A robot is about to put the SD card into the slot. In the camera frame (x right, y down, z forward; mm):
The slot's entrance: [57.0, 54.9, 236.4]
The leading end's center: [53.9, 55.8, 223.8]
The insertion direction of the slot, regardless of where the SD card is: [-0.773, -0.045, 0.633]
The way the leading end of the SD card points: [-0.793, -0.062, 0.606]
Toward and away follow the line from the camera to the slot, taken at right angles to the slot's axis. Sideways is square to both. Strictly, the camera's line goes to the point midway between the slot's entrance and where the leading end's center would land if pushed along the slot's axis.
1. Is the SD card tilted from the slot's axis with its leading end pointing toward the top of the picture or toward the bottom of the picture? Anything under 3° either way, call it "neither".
neither

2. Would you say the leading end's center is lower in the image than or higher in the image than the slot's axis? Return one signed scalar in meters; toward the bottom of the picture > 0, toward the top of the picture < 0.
0.0037

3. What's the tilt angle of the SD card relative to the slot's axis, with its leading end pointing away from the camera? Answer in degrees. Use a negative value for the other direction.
-2

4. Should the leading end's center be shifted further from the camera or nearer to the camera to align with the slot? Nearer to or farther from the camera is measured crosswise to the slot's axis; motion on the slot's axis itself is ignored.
Further
